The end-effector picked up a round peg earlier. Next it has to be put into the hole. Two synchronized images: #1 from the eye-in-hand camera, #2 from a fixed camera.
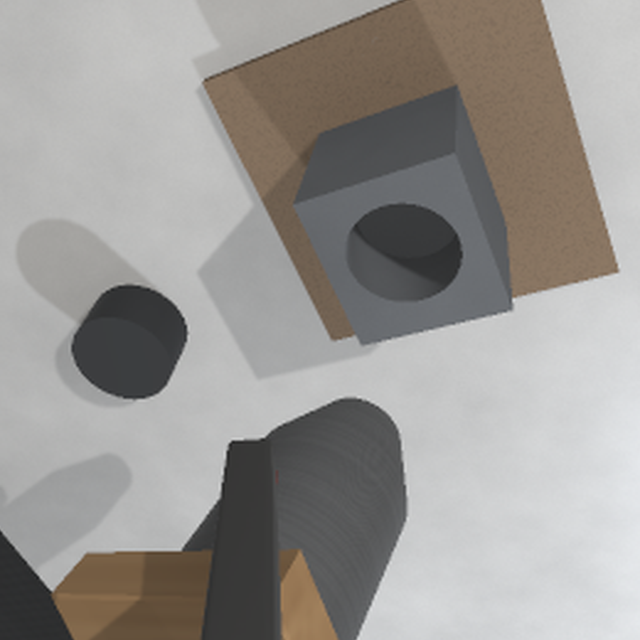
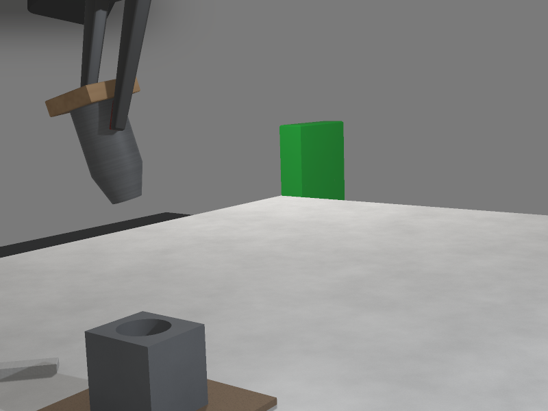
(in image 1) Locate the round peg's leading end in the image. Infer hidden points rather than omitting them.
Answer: [359, 434]

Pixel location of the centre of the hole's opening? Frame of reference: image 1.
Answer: [402, 254]

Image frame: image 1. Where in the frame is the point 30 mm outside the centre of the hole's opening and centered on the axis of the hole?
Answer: [395, 315]

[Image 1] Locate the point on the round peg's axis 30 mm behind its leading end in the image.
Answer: [305, 529]

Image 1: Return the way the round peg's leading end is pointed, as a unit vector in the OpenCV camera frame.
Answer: [0.41, -0.39, 0.83]

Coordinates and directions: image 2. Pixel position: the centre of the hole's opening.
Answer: [143, 327]

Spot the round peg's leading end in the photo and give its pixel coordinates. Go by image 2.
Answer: [127, 199]

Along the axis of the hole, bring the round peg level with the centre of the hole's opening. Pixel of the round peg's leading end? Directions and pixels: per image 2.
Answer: [134, 327]

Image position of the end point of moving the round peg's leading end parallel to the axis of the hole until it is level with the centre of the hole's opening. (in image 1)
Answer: [388, 242]

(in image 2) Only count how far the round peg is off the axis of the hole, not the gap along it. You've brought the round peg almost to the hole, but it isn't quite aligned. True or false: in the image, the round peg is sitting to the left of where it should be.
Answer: True

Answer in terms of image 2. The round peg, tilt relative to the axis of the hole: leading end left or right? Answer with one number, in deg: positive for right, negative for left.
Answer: 14

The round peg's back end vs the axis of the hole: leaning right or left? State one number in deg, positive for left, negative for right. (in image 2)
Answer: 14

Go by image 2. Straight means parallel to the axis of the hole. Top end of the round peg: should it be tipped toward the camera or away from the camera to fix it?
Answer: toward

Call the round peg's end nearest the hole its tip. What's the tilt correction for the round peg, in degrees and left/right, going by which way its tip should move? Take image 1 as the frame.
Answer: 13° left

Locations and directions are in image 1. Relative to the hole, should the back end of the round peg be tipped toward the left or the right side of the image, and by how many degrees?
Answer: Toward the right side, 13 degrees
